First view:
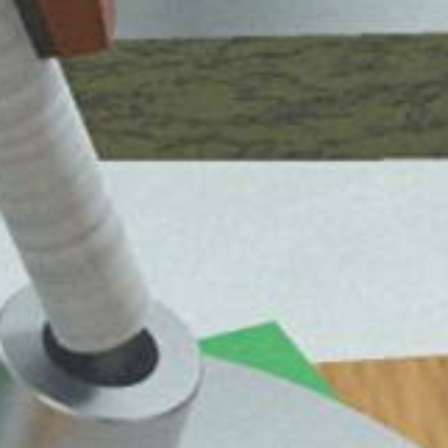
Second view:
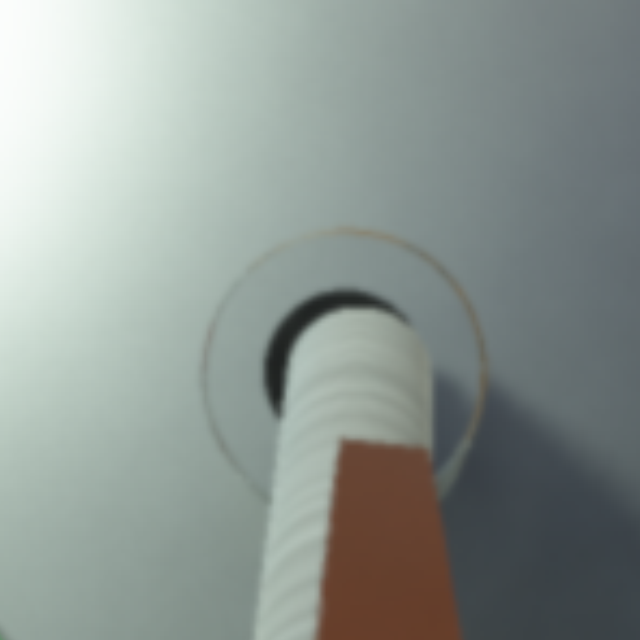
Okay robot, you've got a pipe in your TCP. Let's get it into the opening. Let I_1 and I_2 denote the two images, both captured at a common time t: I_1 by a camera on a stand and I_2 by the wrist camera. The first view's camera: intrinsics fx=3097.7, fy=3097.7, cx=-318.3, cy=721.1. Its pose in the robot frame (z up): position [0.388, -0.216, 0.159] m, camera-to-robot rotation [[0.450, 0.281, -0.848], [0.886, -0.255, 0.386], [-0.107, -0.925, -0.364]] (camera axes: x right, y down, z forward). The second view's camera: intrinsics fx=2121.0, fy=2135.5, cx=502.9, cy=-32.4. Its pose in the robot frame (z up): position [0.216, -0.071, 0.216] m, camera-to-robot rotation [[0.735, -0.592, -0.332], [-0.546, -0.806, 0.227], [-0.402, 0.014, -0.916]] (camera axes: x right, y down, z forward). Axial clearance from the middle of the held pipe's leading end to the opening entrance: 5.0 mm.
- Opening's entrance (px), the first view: (100, 345)
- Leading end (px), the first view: (103, 315)
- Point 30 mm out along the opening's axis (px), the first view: (182, 105)
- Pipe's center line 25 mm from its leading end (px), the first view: (19, 118)
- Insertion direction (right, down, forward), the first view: [-0.15, 0.64, 0.76]
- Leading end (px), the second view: (359, 374)
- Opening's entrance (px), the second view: (344, 370)
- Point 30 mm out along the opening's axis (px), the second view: (332, 309)
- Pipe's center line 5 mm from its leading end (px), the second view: (358, 406)
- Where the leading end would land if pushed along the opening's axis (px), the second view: (361, 382)
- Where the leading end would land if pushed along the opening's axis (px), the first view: (91, 352)

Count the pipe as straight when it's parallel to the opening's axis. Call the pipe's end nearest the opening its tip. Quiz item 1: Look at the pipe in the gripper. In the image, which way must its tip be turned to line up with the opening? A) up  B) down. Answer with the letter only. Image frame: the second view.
B

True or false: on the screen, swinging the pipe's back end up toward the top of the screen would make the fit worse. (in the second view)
False

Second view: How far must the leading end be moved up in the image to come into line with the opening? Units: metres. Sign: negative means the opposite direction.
0.0009
